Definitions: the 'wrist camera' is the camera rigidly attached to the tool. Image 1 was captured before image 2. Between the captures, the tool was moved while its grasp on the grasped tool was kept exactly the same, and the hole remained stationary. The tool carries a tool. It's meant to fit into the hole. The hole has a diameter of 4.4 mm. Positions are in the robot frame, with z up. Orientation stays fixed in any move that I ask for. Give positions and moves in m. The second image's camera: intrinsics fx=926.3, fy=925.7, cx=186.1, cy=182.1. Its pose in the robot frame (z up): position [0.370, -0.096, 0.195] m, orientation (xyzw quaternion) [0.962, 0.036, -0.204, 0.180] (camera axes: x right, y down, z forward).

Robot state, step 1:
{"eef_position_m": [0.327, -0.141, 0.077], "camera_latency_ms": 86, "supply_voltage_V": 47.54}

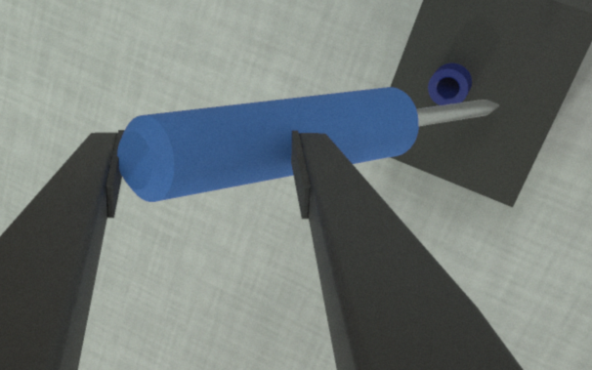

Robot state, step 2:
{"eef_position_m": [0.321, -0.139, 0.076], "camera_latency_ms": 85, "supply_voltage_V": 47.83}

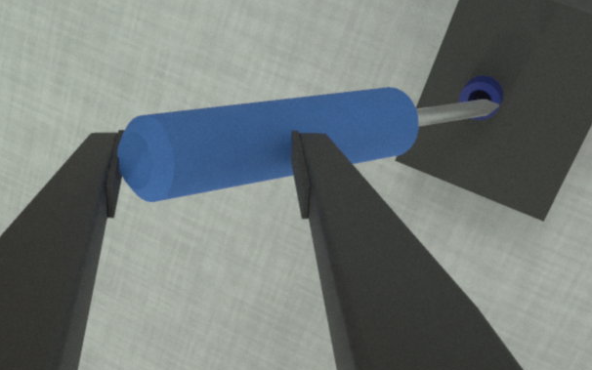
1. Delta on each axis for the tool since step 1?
[-0.006, 0.002, -0.001]
